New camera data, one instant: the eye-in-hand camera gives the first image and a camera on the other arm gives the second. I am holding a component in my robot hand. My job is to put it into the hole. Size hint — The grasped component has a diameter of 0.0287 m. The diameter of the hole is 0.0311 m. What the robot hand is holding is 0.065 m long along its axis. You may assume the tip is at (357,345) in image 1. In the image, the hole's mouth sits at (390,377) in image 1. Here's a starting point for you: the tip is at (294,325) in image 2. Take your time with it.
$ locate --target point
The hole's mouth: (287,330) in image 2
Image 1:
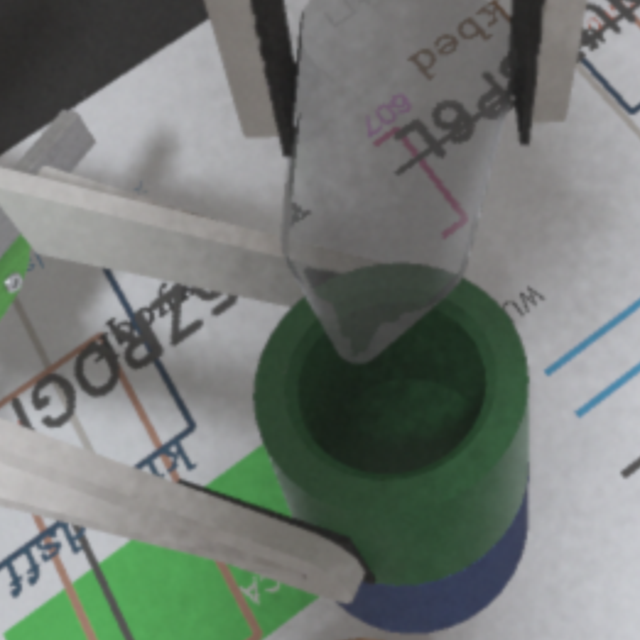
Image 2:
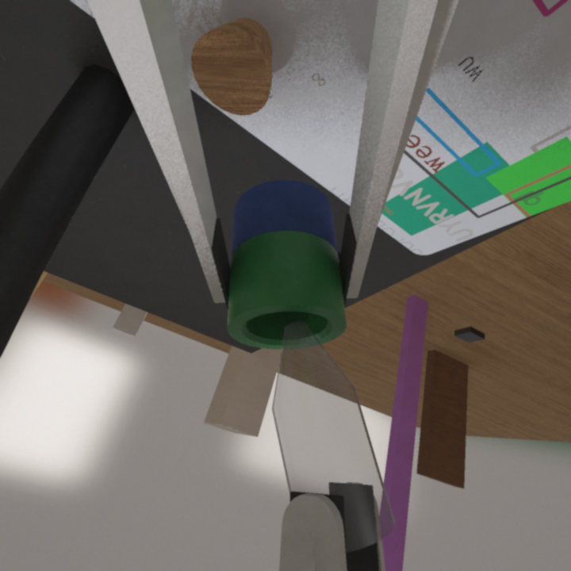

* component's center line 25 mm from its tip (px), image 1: (375,243)
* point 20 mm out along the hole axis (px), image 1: (378,311)
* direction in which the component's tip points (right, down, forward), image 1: [-0.15, 0.77, 0.62]
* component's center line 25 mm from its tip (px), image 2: (312,395)
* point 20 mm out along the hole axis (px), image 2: (288,383)
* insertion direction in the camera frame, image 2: [-0.03, -0.87, 0.49]
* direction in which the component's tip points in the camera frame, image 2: [-0.23, -0.91, 0.34]
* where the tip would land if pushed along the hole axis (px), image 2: (294,322)
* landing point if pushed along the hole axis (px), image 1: (358,348)
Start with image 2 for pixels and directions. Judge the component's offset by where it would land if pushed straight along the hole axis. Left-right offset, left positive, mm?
-3 mm
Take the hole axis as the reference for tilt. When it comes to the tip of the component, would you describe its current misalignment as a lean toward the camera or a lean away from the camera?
Toward
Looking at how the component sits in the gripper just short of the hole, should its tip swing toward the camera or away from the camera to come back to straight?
Its tip should swing 9° away from the camera.
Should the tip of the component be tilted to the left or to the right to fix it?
The tip should be tilted to the right.
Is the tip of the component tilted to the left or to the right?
The tip is tilted to the left.
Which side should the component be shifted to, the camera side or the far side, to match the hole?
The far side, 7 mm.
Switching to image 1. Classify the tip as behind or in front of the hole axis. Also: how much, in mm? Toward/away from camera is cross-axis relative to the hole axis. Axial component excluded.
7 mm behind
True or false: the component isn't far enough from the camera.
False
